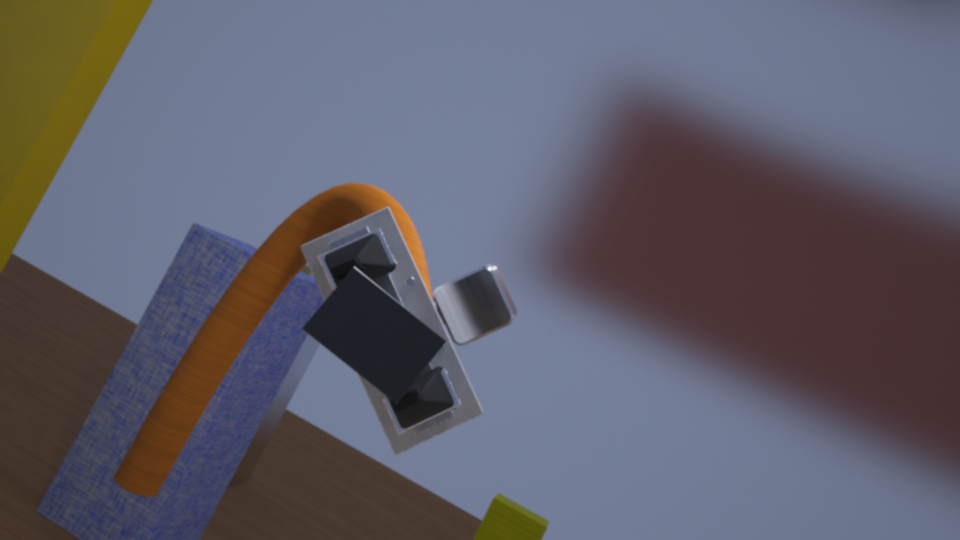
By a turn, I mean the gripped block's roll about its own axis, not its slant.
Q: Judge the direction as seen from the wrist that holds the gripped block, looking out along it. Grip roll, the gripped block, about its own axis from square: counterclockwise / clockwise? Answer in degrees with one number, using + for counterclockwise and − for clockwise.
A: -27
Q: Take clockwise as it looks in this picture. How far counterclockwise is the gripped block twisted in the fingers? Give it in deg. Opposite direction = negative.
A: 27
